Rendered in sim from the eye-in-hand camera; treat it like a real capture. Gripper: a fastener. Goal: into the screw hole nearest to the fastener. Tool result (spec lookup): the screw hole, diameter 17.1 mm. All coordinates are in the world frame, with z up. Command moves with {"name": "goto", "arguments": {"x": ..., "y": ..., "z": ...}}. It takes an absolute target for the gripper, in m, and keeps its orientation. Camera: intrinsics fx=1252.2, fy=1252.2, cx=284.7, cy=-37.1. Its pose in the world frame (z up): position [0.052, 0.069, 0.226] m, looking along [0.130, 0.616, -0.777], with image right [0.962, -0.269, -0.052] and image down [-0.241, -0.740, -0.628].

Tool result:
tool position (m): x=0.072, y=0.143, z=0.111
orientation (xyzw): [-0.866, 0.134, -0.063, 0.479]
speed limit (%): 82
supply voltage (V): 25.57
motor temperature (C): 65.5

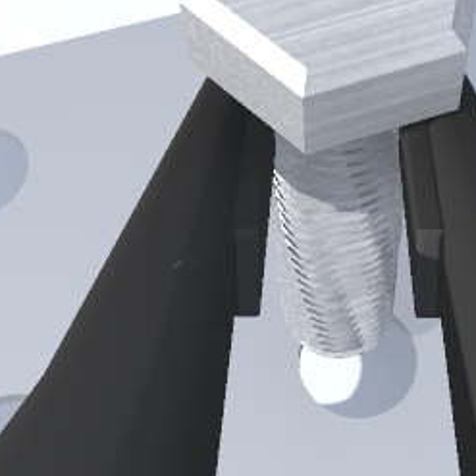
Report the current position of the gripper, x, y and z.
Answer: x=0.072, y=0.143, z=0.111
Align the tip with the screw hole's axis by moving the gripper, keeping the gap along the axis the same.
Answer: {"name": "goto", "arguments": {"x": 0.073, "y": 0.138, "z": 0.111}}
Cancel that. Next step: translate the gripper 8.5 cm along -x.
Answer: {"name": "goto", "arguments": {"x": -0.013, "y": 0.143, "z": 0.111}}
